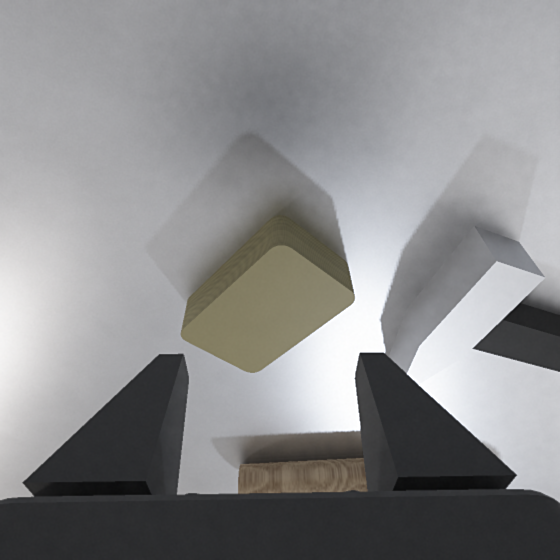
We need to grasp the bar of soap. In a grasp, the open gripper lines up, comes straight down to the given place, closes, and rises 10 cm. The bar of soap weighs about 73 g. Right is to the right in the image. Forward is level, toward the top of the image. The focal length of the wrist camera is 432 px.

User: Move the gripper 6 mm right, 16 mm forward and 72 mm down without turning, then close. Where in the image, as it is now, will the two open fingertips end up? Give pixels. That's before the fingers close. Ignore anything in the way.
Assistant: (219, 208) and (349, 208)

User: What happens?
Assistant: It slips out as the fingers close.

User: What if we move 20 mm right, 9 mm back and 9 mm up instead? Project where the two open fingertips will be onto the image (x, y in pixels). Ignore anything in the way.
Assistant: (246, 402) and (415, 400)

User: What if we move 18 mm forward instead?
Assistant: (179, 329) and (364, 328)

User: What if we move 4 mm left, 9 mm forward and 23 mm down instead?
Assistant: (180, 298) and (338, 297)

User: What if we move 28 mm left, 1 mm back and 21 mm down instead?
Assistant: (119, 321) and (272, 320)

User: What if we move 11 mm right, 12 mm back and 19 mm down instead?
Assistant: (225, 344) and (372, 343)

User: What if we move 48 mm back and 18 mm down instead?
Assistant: (208, 401) and (337, 399)

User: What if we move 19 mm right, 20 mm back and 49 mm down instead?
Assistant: (251, 306) and (377, 305)
